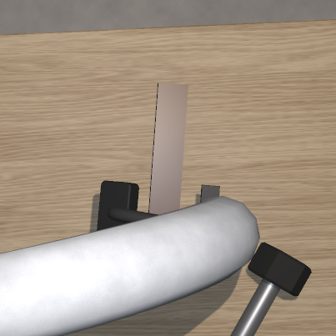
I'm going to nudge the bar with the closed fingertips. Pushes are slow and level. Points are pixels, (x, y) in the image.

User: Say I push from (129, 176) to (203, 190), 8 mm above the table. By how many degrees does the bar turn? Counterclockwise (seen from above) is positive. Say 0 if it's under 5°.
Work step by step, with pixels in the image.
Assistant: In the image, it goes mostly right.
The center of mass is at (167, 157).
The push's line passes below the center of mass.
Pushing right, below the center of mass, turns it counterclockwise.
Answer: 38
